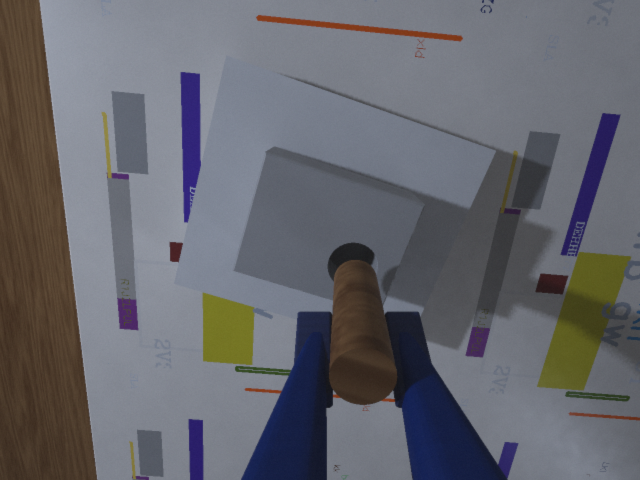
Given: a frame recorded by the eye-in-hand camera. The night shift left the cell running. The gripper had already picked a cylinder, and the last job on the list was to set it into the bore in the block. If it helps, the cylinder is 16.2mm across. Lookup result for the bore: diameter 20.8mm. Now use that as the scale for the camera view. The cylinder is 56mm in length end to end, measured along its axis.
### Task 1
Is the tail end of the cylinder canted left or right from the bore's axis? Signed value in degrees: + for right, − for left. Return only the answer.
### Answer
-2.4
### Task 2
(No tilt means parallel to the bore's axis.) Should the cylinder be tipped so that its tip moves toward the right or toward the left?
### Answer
Its tip should move toward the left.
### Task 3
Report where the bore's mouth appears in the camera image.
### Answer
(352, 266)
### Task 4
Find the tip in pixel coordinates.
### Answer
(355, 279)
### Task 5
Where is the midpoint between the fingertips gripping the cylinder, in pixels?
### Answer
(357, 318)
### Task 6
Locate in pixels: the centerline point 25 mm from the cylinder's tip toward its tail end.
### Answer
(357, 312)
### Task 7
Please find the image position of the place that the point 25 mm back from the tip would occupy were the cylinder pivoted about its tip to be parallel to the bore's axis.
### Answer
(361, 312)
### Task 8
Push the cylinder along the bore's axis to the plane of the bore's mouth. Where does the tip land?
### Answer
(353, 266)
